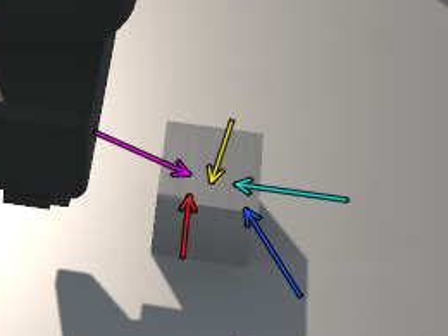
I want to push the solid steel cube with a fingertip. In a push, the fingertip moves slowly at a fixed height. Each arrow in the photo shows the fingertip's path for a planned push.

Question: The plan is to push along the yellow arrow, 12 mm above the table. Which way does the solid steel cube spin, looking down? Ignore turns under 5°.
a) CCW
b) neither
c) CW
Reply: b
